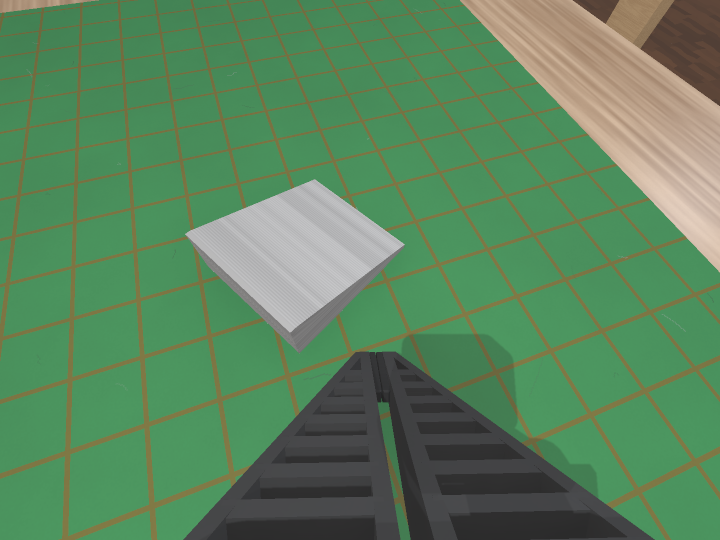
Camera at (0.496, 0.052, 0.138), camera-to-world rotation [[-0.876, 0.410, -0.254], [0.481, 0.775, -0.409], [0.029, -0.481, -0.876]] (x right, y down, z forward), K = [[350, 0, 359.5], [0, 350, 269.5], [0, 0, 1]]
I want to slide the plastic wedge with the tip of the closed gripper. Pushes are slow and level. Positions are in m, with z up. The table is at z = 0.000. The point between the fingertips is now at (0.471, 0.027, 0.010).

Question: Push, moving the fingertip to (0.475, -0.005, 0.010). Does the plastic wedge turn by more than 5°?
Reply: No.
